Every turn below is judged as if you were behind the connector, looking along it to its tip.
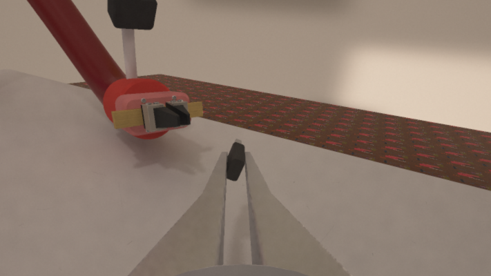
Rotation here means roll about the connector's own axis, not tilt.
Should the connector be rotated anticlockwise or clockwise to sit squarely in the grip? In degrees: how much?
Anticlockwise, 22 degrees
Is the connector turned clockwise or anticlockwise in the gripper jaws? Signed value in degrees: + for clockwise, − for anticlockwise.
22
